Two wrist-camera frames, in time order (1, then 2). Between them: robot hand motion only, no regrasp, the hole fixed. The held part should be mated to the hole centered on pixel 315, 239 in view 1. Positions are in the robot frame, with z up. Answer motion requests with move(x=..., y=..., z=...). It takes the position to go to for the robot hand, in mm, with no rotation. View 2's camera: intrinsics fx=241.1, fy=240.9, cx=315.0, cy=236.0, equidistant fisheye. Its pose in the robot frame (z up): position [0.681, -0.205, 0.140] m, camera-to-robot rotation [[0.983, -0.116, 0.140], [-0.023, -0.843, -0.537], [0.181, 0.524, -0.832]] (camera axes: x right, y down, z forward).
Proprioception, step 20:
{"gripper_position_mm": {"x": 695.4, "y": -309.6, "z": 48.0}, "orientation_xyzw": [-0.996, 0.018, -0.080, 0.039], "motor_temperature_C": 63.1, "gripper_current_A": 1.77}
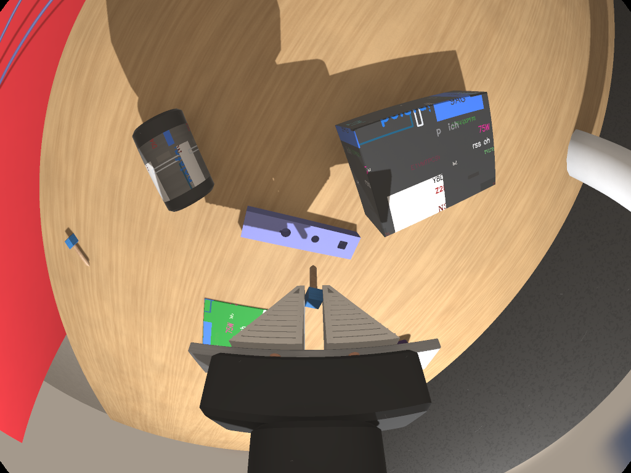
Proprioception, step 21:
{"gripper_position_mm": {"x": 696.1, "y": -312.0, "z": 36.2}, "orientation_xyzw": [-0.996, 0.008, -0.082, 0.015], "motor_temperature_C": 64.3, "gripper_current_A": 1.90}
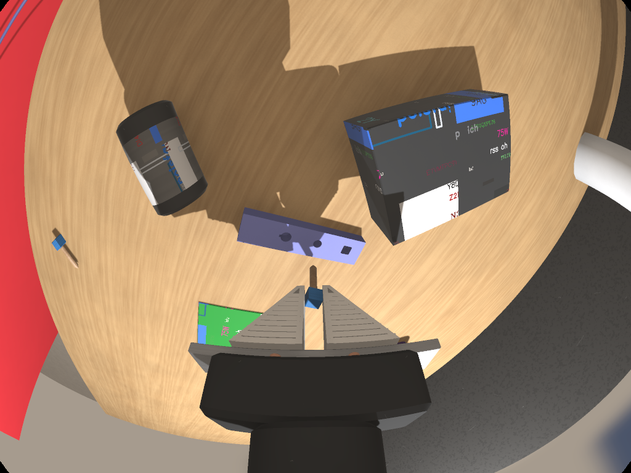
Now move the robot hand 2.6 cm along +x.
move(x=722.1, y=-312.0, z=36.2)
